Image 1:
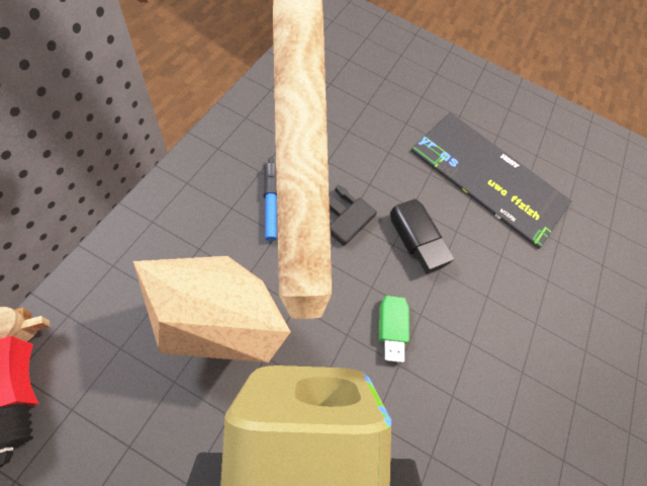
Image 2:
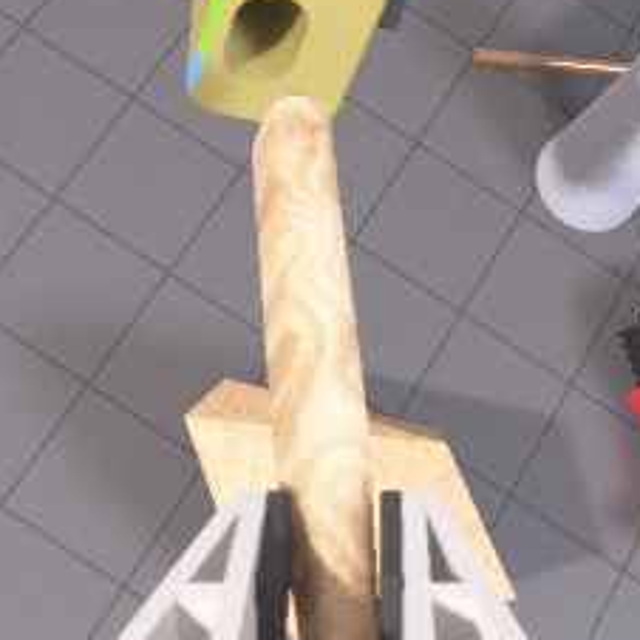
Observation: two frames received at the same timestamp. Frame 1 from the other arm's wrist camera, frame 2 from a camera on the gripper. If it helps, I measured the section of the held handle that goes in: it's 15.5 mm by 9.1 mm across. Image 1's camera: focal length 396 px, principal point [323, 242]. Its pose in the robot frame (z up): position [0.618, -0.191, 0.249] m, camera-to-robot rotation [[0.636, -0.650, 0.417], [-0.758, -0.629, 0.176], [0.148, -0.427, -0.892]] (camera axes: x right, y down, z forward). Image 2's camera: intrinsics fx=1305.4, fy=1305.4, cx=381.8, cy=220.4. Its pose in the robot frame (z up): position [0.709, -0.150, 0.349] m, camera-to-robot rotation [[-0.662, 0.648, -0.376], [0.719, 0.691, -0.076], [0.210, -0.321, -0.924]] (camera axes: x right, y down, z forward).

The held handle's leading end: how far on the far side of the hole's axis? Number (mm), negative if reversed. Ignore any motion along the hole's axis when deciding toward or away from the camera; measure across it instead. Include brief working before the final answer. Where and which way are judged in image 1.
Image 1: leading end at [306, 315], hole at [327, 390]
Image 2: leading end at [288, 114], hole at [265, 39]
Let g be the gap along the axis, d the offset away from image 1's camera, and s the offset to the right in image 1
s ≈ -4.2 mm
In image 1 it looks 12.4 mm out along the axis: 0.96 g + 0.27 d + 0.01 s = 12.4
In image 2 it looks 10.6 mm out along the axis: 0.67 g + 0.72 d - 0.19 s = 10.6
Solving: g = 12.4 mm, d = 2.1 mm
So: 2.1
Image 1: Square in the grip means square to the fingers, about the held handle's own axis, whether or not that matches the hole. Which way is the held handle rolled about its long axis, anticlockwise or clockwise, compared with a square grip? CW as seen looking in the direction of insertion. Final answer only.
clockwise
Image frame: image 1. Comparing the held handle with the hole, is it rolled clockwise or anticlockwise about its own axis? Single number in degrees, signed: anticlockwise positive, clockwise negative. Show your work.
Across its leading end, its midline runs from [291, 316] to [321, 315]
Matched to the hole, that would run from [291, 316] to [321, 315]
So it's rolled about 0°
So: 0
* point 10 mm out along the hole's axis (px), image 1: [329, 331]
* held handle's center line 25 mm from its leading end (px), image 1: [302, 178]
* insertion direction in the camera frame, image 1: [-0.04, 1.00, -0.08]
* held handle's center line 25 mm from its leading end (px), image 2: [301, 252]
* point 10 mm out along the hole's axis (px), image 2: [264, 86]
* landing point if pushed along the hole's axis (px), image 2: [288, 56]
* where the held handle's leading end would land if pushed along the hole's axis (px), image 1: [303, 385]
